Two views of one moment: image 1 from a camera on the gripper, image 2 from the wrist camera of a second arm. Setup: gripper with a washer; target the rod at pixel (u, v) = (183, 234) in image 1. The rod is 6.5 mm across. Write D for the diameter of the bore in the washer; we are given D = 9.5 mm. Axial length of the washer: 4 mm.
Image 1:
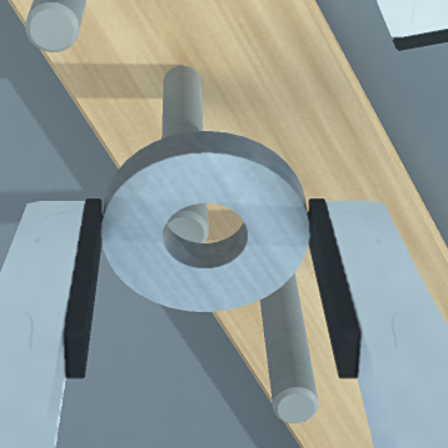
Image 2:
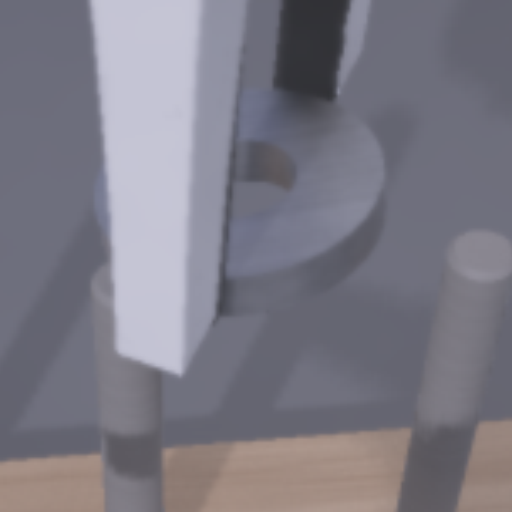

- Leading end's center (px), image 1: [204, 211]
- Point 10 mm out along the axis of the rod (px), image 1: [184, 277]
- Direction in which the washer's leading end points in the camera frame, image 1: [0.01, -0.53, 0.85]
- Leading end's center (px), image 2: [242, 219]
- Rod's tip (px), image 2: [126, 279]
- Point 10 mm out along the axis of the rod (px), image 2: [123, 199]
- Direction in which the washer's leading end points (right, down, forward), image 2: [0.17, 0.67, 0.72]
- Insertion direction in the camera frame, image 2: [0.04, 0.62, 0.78]
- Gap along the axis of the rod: 14.2 mm
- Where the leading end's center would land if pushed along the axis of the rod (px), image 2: [237, 334]
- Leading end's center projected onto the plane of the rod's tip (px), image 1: [202, 154]

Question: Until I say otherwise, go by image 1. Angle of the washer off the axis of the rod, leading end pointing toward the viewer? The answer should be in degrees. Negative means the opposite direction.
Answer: +8.9

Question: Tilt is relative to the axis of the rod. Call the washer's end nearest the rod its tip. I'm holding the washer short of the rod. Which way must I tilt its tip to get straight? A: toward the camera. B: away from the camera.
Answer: B

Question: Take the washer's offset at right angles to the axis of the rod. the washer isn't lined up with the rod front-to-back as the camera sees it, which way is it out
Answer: forward, toward the camera

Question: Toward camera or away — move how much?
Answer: 11.7 mm away from the camera.

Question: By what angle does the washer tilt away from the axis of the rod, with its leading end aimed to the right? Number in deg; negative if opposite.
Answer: +0.8

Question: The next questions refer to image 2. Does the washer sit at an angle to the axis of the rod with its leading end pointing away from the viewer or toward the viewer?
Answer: Toward

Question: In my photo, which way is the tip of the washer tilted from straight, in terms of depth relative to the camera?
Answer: Toward the camera
